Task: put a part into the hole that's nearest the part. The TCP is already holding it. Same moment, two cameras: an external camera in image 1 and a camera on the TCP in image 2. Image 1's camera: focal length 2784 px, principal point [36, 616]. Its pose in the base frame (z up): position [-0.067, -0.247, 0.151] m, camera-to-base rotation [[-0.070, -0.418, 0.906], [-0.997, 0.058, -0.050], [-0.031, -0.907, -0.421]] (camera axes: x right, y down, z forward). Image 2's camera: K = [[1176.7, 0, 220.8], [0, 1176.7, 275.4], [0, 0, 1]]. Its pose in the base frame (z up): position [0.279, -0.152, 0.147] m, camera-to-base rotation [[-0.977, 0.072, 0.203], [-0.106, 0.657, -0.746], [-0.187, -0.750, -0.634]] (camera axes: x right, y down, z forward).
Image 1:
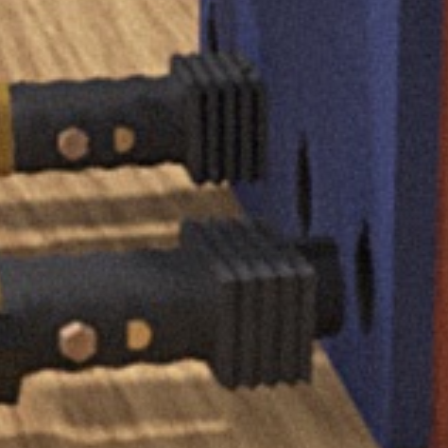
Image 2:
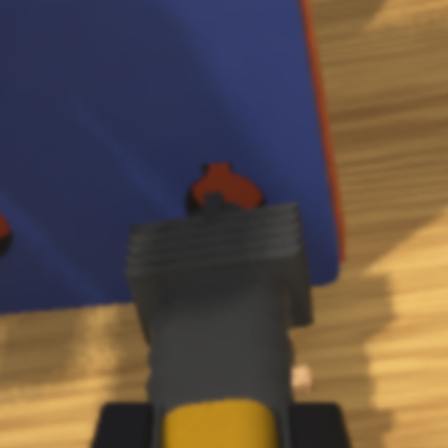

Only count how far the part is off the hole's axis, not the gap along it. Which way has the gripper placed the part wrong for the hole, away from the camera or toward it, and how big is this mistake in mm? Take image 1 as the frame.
Away from the camera, 1.2 mm.
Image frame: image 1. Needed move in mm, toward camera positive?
1.2 mm
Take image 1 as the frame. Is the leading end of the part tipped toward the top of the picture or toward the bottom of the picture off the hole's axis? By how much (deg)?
0 degrees
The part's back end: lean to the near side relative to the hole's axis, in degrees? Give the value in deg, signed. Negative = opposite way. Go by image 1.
5
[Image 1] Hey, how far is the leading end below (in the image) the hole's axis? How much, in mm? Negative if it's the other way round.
1.3
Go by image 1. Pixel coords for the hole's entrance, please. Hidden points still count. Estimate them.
[364, 283]
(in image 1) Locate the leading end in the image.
[333, 293]
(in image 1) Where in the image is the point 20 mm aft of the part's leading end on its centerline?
[201, 303]
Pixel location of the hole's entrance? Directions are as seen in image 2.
[225, 206]
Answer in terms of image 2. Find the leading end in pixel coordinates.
[221, 228]
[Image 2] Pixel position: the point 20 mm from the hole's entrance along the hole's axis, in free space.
[216, 279]
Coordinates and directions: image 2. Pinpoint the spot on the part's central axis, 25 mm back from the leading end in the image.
[221, 321]
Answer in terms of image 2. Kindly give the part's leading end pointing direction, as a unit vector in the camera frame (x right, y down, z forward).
[0.00, -0.63, 0.78]
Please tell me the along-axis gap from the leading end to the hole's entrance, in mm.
4.4
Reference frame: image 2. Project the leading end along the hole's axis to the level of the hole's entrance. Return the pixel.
[223, 213]
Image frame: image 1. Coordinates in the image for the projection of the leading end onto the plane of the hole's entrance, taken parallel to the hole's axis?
[363, 291]
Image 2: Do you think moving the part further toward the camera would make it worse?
No
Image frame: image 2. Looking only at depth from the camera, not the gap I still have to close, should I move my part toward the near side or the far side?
Toward the near side.
